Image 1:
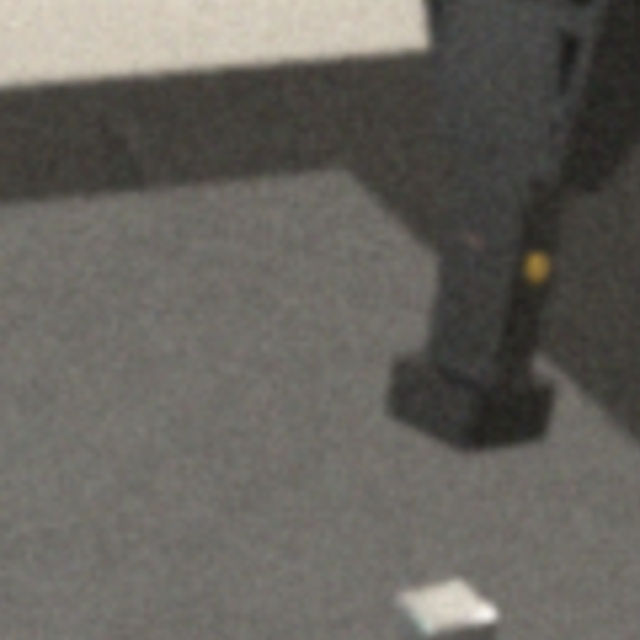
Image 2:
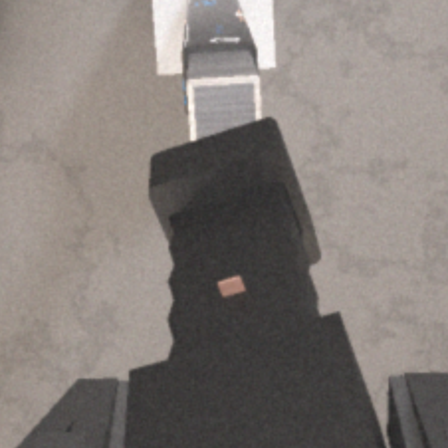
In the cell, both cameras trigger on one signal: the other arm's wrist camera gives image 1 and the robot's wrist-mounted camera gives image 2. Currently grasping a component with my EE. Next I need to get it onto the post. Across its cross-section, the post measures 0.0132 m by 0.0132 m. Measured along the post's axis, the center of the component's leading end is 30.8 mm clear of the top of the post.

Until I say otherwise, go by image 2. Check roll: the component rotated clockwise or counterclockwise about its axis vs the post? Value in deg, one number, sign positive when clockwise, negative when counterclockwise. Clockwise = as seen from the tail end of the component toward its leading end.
-16
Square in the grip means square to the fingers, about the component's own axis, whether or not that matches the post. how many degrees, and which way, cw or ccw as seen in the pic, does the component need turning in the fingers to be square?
15° cw
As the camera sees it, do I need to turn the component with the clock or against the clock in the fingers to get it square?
with
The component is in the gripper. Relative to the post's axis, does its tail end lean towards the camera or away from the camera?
Away
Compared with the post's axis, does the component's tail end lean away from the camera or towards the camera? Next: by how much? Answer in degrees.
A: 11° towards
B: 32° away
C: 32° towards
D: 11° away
D
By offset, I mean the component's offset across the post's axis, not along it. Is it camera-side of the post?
No.
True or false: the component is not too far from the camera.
False
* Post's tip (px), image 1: (444, 602)
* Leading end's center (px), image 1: (465, 427)
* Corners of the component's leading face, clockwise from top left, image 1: (380, 413), (466, 402), (550, 442), (464, 455)
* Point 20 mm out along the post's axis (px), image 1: (445, 493)
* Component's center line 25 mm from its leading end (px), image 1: (495, 271)
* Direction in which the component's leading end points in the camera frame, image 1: [-0.16, 0.88, 0.44]
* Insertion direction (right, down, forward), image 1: [0.02, 0.85, 0.53]
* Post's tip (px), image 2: (225, 113)
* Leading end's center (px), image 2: (231, 188)
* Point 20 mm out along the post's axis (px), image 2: (228, 145)
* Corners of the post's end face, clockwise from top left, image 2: (190, 84), (255, 80), (258, 142), (195, 146)
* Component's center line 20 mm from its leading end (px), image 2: (241, 271)
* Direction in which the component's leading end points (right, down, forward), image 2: [0.02, -0.39, 0.92]
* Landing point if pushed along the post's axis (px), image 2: (225, 131)
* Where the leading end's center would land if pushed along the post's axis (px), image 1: (463, 597)
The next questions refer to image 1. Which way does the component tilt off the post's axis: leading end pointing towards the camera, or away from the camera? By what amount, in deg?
6° towards
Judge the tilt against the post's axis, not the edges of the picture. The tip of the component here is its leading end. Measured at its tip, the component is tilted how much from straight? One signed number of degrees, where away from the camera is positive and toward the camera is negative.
-6°
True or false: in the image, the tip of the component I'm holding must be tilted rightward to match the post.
True
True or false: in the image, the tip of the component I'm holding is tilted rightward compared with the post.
False
